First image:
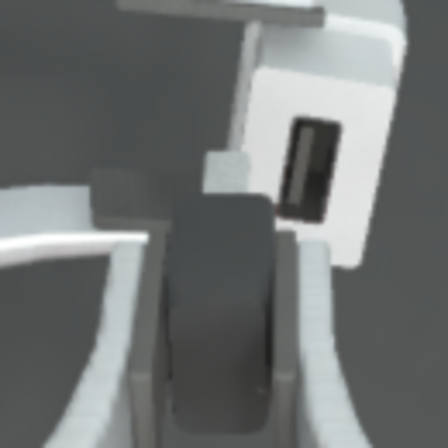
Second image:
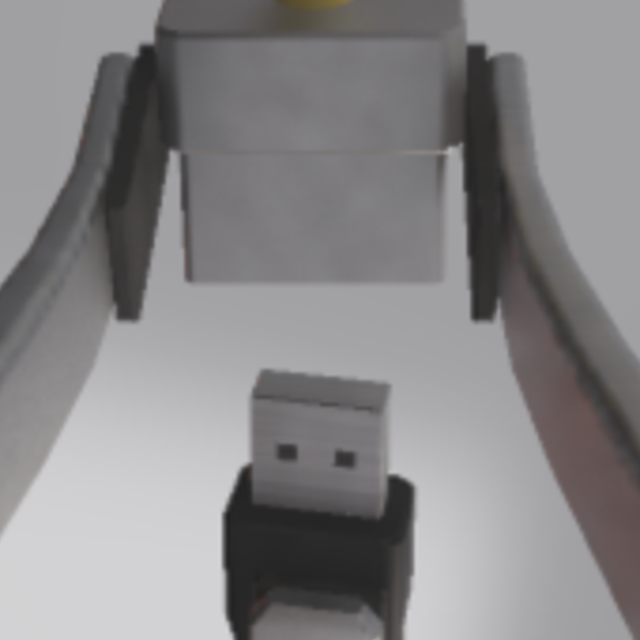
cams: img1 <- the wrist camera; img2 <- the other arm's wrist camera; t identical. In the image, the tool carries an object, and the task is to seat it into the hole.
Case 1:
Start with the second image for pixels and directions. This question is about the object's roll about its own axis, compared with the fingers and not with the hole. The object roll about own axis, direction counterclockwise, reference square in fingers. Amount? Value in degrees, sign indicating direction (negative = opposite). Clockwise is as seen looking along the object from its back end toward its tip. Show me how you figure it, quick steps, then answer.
Across its tip, its midline runs from [255, 380] to [387, 395]
Square in the fingers, that would run from [255, 380] to [387, 395]
So it's rolled about 0°
Final answer: 0
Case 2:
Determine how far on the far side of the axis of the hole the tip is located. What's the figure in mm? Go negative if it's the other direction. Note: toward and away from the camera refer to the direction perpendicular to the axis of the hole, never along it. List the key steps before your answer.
The second image: tip at [321, 388], hole at [318, 242]
The first image: tip at [229, 201], hole at [308, 170]
Let g be the gap along the axis, d the offset away from the second image's camera, and s the offset to the right in the second image
s ≈ 0.0 mm
In the second image it looks 12.9 mm out along the axis: 0.88 g - 0.47 d = 12.9
In the first image it looks -8.1 mm across the axis (right is positive): 0.99 d + 0.17 s = -8.1
Solving: g = 10.3 mm, d = -8.2 mm
Final answer: -8.2
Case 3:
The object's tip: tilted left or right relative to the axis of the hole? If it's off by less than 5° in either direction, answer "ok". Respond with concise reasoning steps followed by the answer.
Tip at [321, 388]
20 mm back along its center line: [319, 566]
If it were straight, that would be at [324, 571]
The difference has a component of 4.3 px left
At about 10.71 px/mm, that's 4.3 / 10.71 = 0.4 mm
Its back end leans asin(0.4 / 20) = 1° that way, so its tip points right
Final answer: ok
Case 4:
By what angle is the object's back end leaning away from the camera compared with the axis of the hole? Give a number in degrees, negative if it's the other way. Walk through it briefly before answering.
Tip at [321, 388]
20 mm back along its center line: [319, 566]
If it were straight, that would be at [324, 571]
The difference has a component of 5.1 px away from the camera
At about 6.84 px/mm, that's 5.1 / 6.84 = 0.7 mm
Its back end leans asin(0.7 / 20) = 2° that way, so its tip points towards the camera
Final answer: 2
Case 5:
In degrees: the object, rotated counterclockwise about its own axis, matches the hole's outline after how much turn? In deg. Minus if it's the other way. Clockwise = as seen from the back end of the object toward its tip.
-9
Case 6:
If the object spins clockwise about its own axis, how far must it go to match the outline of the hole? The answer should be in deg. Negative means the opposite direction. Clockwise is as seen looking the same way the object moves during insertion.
9
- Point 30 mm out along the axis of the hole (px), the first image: [301, 320]
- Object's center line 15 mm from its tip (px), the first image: [224, 280]
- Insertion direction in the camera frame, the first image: [0.03, -0.52, 0.85]
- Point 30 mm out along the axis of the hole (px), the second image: [322, 515]
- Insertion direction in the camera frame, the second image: [0.00, -0.92, -0.38]
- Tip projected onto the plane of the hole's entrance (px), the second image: [319, 287]
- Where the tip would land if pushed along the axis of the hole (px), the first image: [235, 156]
